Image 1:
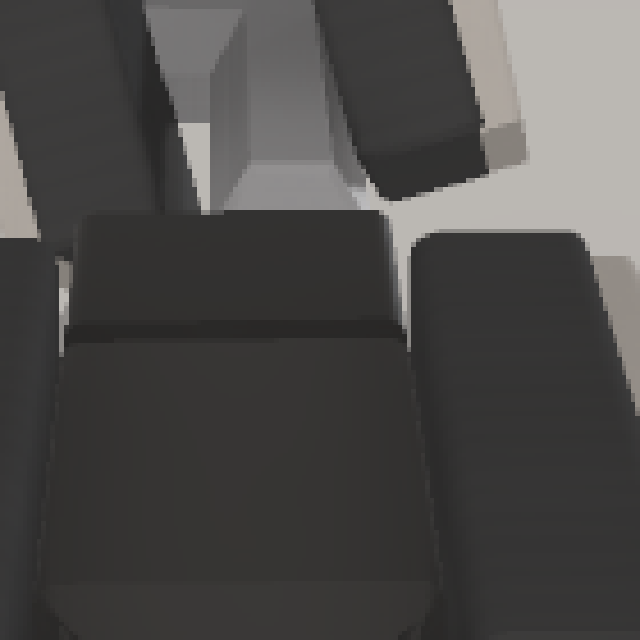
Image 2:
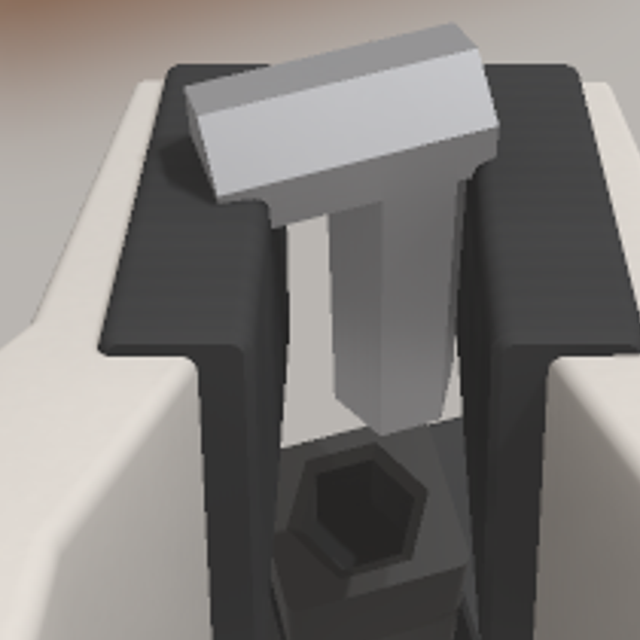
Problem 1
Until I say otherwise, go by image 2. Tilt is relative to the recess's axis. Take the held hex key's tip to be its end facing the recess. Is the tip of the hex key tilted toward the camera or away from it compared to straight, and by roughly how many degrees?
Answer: Toward the camera, 3°
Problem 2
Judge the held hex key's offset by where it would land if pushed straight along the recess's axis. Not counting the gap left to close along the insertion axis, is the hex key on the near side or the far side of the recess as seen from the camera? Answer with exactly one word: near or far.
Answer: far
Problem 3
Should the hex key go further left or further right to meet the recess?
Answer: left
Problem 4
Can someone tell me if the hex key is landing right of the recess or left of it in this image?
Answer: It's landing right of it.
